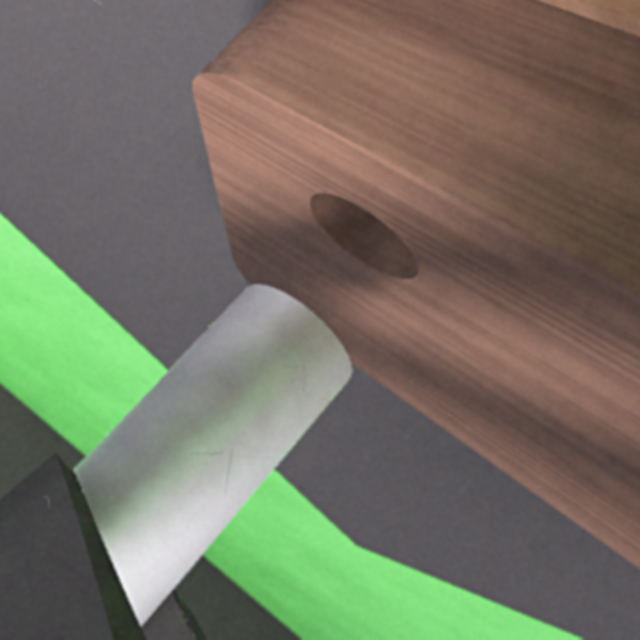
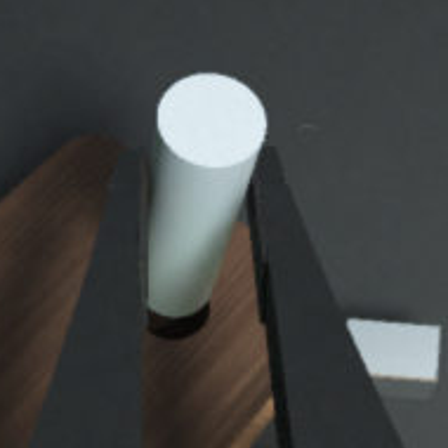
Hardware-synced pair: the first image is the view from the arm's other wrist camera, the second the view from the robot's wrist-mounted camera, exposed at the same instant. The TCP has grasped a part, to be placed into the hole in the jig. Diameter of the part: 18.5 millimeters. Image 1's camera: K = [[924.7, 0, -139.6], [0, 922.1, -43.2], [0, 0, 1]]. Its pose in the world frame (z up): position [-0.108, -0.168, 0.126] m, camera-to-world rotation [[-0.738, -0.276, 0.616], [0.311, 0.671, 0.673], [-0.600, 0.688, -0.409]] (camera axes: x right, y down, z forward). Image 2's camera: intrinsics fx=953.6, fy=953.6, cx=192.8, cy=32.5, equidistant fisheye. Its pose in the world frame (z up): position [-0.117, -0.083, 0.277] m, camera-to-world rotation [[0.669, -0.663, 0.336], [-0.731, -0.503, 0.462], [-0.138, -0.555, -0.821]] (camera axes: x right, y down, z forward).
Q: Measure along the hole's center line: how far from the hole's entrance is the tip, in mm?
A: 22.0 mm

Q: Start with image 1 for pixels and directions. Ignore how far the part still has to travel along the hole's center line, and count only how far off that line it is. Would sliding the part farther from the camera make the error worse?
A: No

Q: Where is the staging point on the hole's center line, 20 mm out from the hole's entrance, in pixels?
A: [288, 321]

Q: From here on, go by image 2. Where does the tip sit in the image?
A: [174, 280]

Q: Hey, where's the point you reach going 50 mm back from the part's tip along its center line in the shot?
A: [197, 182]

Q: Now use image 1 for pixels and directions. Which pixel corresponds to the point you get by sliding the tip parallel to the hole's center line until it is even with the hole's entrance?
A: [377, 235]

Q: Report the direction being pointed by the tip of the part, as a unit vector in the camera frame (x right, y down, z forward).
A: [0.77, -0.51, 0.37]

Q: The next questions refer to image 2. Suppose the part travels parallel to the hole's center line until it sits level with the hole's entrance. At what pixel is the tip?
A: [176, 321]

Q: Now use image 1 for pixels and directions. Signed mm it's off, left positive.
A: -1.7 mm

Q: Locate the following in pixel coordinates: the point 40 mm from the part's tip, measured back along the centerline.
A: [127, 520]

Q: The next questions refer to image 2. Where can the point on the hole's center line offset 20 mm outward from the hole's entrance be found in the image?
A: [171, 269]

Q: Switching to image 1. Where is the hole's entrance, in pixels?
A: [361, 235]

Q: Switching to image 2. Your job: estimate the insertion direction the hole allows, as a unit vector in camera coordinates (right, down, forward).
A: [0.01, 0.69, 0.72]

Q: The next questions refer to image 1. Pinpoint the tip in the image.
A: [295, 333]

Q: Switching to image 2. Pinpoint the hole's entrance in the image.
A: [173, 307]

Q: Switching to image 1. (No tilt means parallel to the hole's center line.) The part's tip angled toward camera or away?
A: away

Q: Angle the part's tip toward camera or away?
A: toward

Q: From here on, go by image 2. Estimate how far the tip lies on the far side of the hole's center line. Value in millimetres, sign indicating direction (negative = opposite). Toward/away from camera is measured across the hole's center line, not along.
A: -4.0

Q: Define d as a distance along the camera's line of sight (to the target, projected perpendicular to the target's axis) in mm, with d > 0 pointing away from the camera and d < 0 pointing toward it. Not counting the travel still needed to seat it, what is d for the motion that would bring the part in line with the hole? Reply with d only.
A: 4.0
